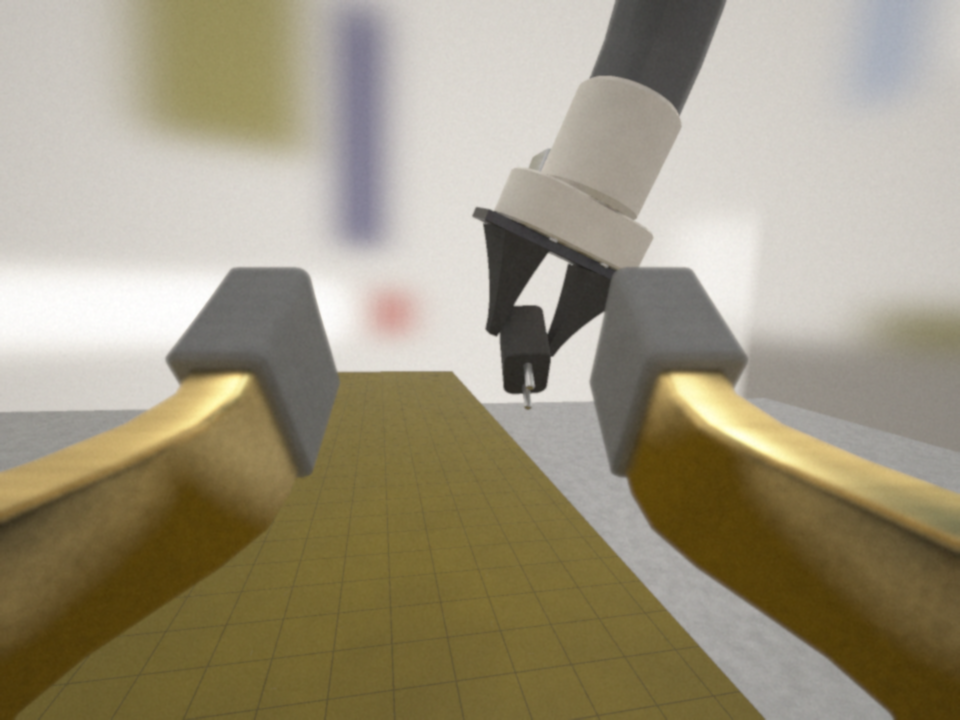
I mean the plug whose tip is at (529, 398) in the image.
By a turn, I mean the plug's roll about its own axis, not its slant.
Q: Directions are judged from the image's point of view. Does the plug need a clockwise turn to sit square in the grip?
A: Yes
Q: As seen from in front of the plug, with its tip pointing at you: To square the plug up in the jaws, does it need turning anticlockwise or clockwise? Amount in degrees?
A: Clockwise, 31 degrees
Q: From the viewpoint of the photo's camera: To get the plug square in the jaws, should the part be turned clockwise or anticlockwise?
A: Clockwise
